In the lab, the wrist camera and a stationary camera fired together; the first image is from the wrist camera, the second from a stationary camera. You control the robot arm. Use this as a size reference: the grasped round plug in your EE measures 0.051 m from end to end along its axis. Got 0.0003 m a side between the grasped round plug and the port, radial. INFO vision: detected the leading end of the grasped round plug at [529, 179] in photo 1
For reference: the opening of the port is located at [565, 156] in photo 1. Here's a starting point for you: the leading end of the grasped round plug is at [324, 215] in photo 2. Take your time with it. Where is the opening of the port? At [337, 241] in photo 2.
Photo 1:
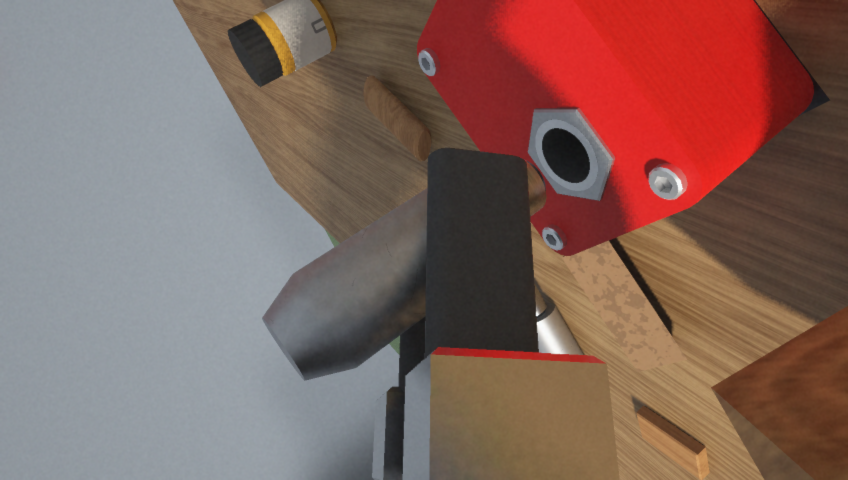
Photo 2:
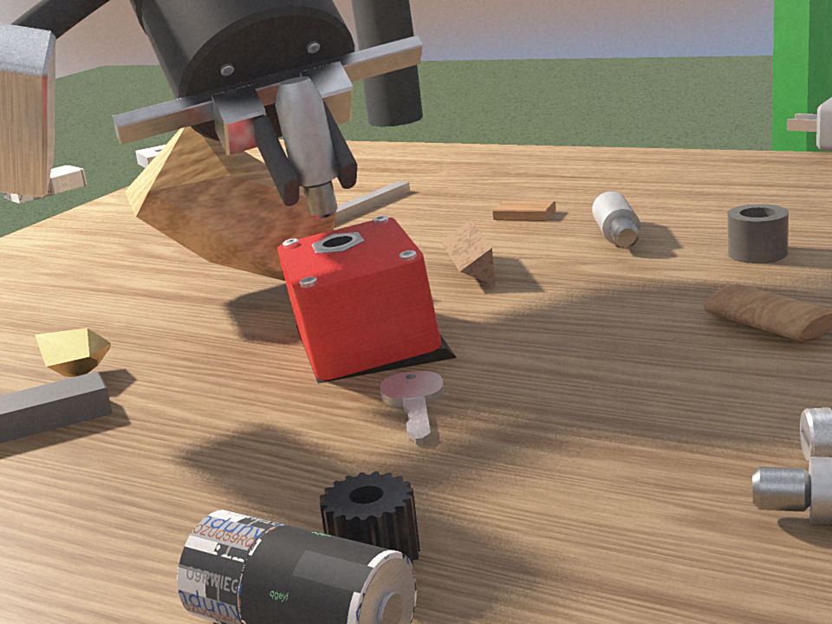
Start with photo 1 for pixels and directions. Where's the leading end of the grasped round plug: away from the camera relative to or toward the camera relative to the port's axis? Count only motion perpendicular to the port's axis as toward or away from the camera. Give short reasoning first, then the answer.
Photo 1: leading end at [529, 179], port at [565, 156]
Photo 2: leading end at [324, 215], port at [337, 241]
Let g be the gap along the axis, d the offset away from photo 1's camera, and s the offset downward in photo 1
s ≈ -0.3 mm
In photo 1 it looks 7.3 mm out along the axis: 0.78 g + 0.63 d = 7.3
In photo 2 it looks -2.5 mm across the axis (right is positive): 1.0 d - 0.07 s = -2.5
Solving: g = 11.4 mm, d = -2.5 mm
=> toward

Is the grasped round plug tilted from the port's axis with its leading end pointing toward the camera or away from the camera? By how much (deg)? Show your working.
If it were straight, the grasped round plug would be seen about 55° from end-on
It's seen about 56° from end-on
Its tail end leans 56 - 55 = 1° away from the camera, so its leading end points toward the camera
=> toward, 1°
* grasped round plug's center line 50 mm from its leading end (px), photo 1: [286, 347]
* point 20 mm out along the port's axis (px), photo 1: [489, 208]
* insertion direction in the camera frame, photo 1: [0.77, -0.52, 0.37]
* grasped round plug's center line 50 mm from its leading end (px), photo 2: [294, 82]
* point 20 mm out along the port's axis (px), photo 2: [325, 191]
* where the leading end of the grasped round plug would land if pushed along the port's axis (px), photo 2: [331, 243]
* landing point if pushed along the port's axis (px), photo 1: [571, 149]
